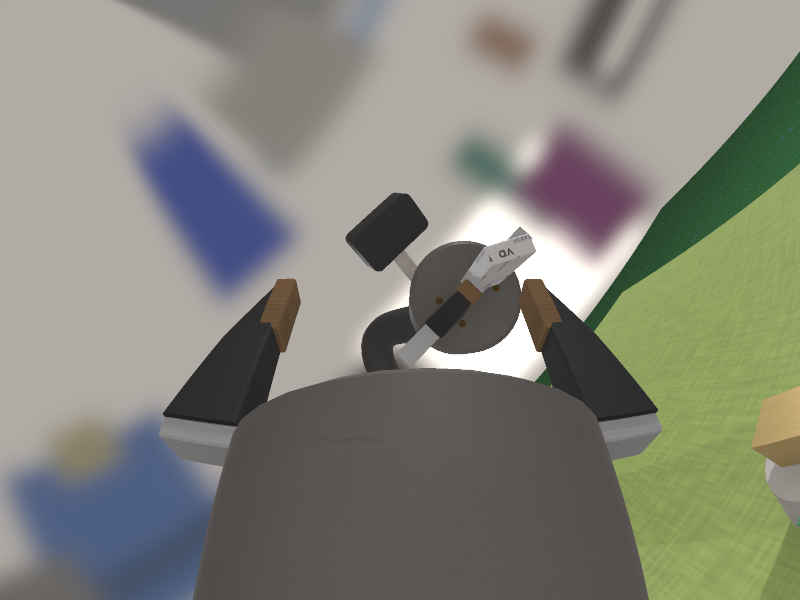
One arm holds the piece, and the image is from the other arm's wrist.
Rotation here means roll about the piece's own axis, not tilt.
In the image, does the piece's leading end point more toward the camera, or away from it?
Toward
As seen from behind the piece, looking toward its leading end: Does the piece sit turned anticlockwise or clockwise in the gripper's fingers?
Anticlockwise
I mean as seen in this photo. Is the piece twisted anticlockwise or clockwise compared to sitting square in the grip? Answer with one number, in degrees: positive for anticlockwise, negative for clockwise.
-27
